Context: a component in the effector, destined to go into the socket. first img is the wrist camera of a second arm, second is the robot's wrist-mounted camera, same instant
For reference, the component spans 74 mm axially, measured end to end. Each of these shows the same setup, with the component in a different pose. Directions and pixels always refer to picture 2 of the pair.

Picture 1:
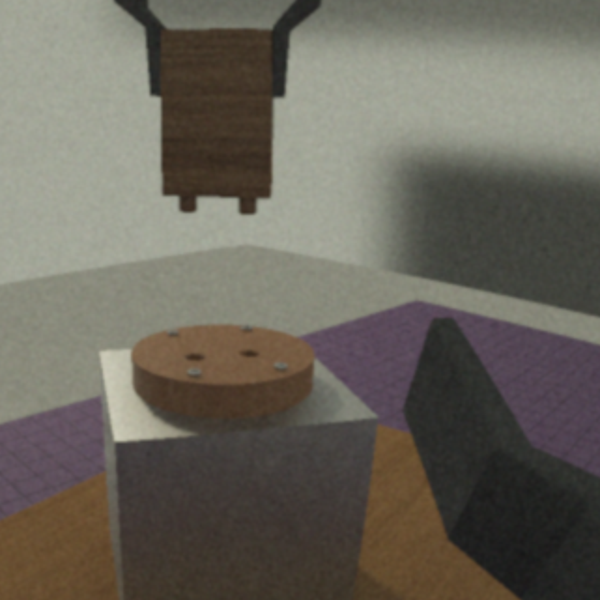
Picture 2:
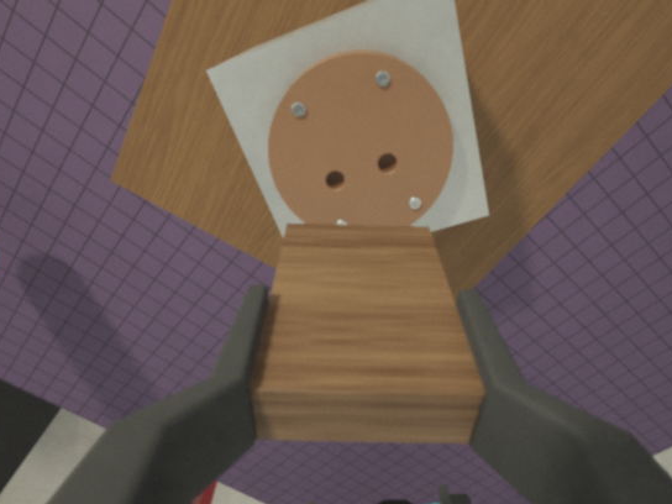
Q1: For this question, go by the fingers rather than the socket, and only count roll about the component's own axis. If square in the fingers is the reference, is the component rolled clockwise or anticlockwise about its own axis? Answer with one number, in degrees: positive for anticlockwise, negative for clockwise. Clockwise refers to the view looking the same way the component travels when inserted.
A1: 0
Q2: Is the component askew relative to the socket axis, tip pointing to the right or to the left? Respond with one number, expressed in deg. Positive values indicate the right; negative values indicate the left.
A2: -1
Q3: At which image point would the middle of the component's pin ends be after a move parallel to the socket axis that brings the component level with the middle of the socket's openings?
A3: [355, 173]
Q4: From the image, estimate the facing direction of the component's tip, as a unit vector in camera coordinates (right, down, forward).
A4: [0.01, -0.59, 0.81]

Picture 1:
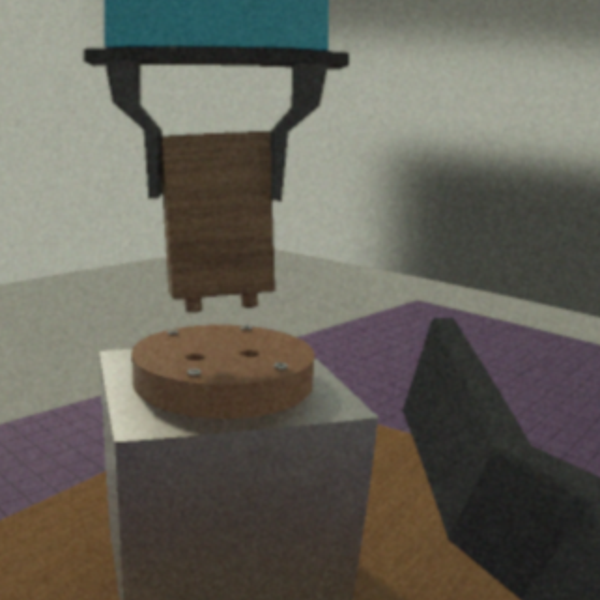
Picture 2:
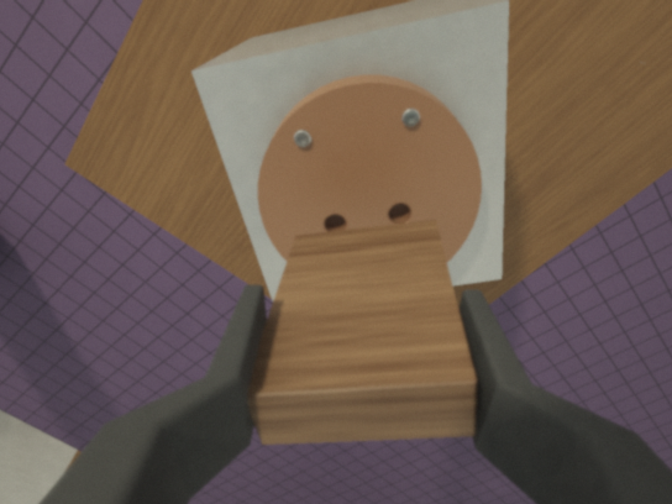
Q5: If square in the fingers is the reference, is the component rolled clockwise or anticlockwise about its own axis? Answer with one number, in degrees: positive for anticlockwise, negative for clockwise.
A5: 11
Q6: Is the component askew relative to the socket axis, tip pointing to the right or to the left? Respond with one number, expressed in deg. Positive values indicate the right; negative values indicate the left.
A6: 3
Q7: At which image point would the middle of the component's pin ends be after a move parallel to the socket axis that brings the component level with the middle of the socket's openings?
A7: [366, 212]
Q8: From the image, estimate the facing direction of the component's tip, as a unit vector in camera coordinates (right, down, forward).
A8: [0.07, -0.57, 0.82]

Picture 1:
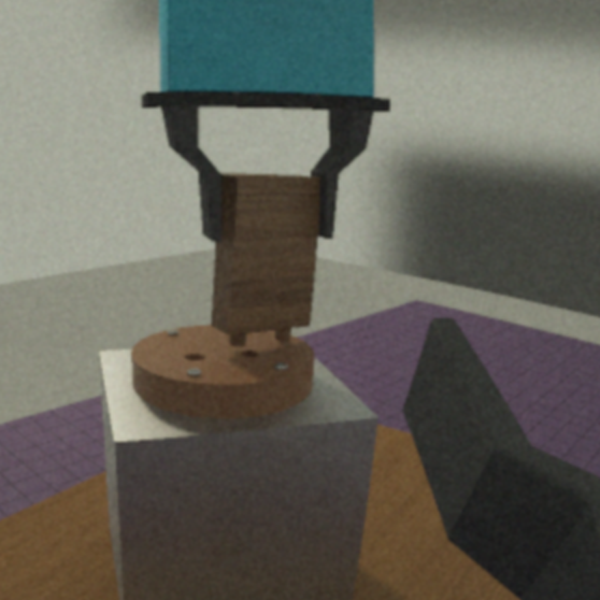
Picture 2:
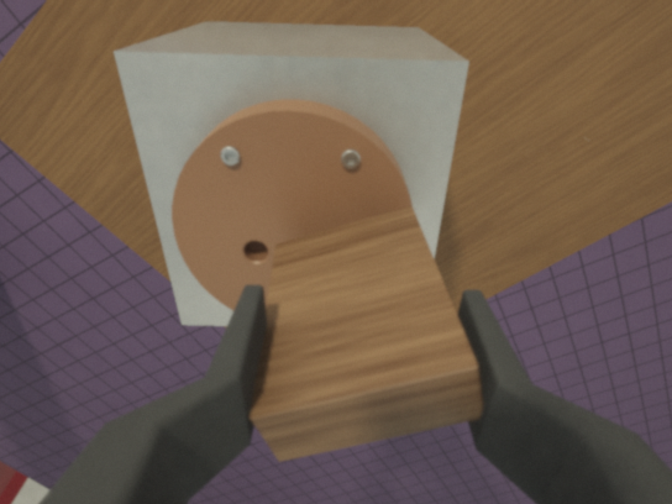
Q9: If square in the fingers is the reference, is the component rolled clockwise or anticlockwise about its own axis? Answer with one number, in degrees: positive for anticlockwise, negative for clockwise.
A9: 18
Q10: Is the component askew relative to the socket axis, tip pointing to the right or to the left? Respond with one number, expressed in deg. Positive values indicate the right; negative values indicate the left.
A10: -3
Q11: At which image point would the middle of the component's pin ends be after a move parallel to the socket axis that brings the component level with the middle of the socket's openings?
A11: [347, 231]
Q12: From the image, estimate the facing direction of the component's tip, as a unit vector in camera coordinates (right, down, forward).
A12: [-0.05, -0.60, 0.80]

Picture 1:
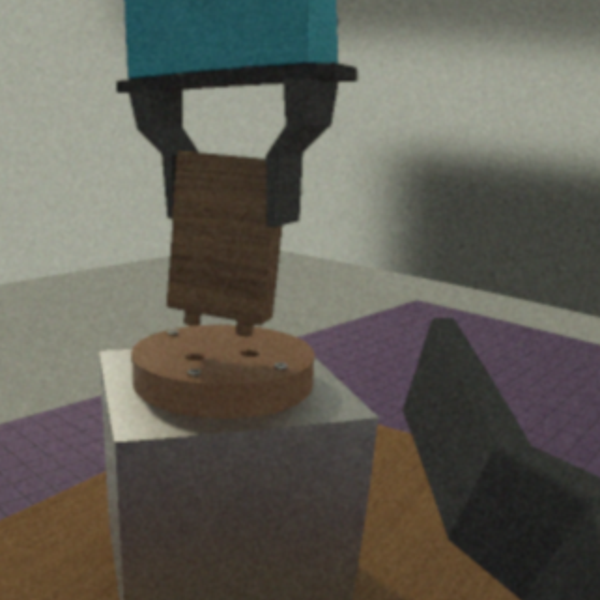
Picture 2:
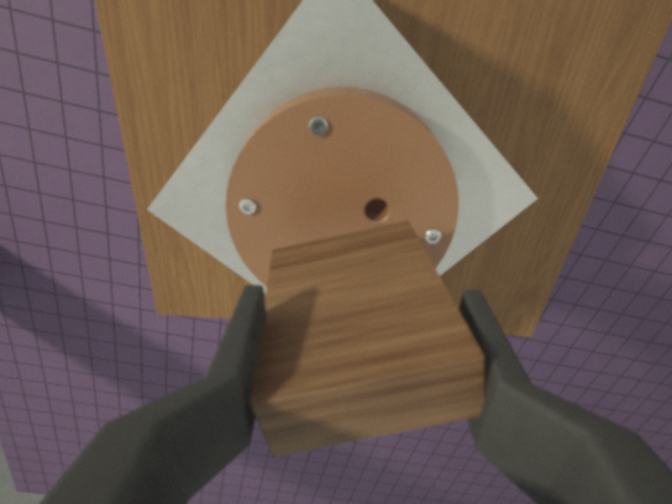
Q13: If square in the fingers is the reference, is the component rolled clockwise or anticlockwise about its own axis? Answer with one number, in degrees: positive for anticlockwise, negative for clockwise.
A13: 13
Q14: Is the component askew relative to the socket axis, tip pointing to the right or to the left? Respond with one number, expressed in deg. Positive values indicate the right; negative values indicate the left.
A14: -4
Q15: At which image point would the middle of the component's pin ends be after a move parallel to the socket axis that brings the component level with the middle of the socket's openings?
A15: [342, 232]
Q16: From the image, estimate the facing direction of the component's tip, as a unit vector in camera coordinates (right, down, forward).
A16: [-0.07, -0.52, 0.85]
